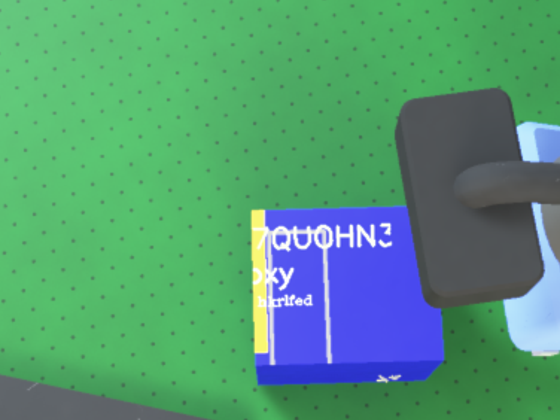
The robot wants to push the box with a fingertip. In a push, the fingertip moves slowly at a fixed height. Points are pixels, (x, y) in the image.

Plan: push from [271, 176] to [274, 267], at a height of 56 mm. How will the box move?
It slides, and turns counterclockwise by about 20° (seen from above).

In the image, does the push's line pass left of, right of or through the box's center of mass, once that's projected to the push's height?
Left of it

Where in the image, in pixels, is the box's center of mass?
[342, 299]
